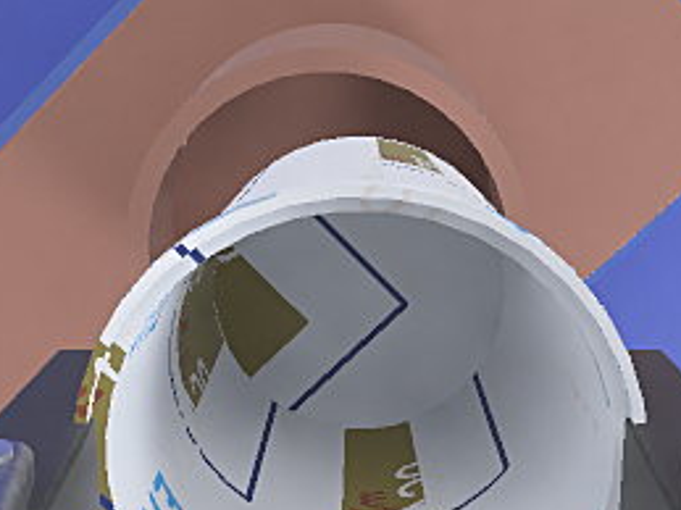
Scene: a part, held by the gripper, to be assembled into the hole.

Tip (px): (359, 289)
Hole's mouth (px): (328, 253)
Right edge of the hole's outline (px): (508, 253)
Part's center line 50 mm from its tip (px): (360, 431)
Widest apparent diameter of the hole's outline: 359 px
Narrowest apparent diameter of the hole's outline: 347 px
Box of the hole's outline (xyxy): [149, 73, 507, 420]
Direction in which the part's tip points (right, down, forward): [0.00, -0.30, 0.95]
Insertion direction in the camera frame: [0.00, -0.31, 0.95]
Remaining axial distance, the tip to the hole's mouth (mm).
Hard to tell when looking along the axis: probably 0 to 16 mm. A look from the side would help.
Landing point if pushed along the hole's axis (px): (359, 267)
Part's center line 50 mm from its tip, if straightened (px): (359, 433)
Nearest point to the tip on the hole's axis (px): (326, 274)
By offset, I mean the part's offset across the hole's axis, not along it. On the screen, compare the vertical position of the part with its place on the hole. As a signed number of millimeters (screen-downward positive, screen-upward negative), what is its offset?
+1.9 mm
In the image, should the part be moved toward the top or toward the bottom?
Top
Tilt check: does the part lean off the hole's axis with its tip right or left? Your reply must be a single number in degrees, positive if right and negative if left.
-0.1
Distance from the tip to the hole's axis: 4.5 mm
